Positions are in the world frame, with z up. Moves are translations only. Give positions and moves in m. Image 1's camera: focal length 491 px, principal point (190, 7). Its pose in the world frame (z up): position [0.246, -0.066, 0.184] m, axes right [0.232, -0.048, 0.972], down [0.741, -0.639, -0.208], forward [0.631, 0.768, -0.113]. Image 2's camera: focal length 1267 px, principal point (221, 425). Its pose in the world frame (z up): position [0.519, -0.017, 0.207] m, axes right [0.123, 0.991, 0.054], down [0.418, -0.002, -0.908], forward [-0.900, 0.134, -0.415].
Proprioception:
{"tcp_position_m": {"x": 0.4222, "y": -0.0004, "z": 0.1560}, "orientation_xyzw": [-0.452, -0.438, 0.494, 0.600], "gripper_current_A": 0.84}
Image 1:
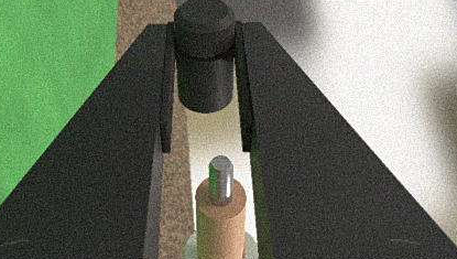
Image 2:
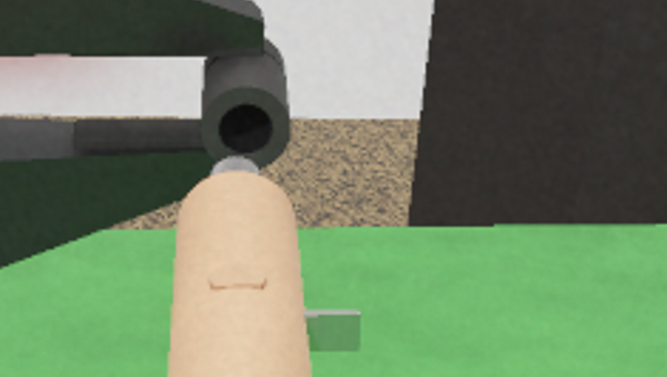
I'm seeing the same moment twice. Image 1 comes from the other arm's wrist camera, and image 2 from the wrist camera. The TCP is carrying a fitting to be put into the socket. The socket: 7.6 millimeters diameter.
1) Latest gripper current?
0.84 A
